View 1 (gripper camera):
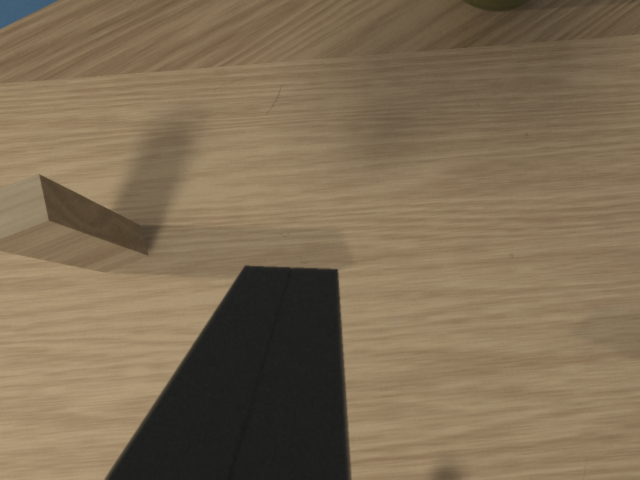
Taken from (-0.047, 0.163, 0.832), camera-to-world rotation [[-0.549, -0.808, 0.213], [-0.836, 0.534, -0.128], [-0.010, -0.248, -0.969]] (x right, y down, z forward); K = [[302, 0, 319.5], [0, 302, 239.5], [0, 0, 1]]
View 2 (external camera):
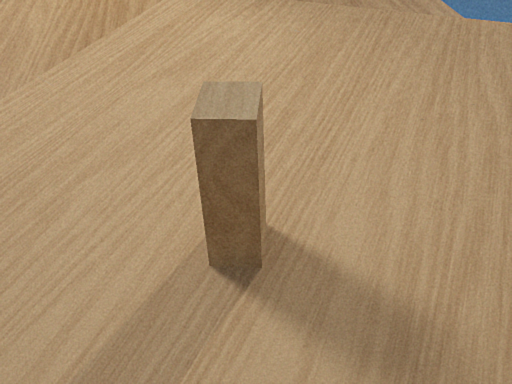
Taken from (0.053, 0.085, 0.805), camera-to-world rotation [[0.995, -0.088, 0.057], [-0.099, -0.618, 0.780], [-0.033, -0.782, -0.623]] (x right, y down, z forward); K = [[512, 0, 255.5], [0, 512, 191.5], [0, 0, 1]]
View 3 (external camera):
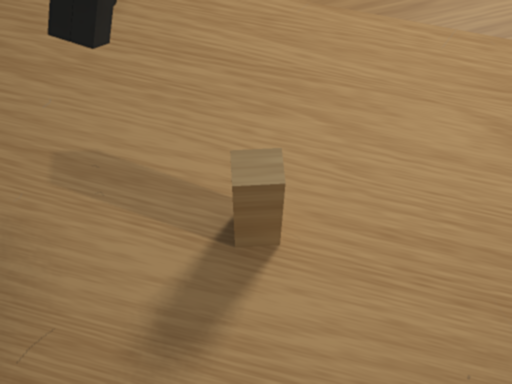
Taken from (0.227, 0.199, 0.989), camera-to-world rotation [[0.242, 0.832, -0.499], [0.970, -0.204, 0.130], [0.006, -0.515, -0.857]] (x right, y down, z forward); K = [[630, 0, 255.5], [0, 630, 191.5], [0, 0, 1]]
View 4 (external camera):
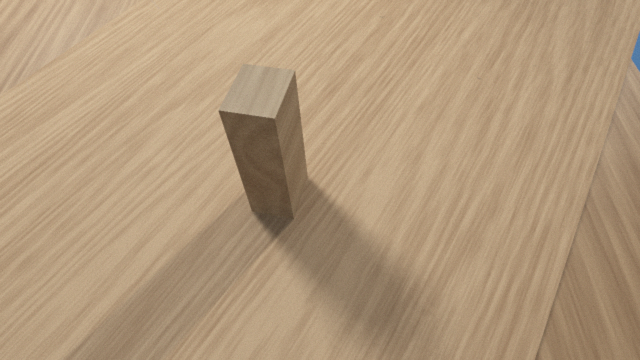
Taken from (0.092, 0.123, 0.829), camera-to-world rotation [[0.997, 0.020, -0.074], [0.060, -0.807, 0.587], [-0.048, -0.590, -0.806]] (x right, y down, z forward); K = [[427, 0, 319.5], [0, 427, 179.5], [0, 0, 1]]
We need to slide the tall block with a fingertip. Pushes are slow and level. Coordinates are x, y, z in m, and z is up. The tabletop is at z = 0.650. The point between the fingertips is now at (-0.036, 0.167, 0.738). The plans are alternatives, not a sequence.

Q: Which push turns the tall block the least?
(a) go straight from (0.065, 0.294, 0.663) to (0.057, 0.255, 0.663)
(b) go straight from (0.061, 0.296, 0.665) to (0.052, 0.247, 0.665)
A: (a)
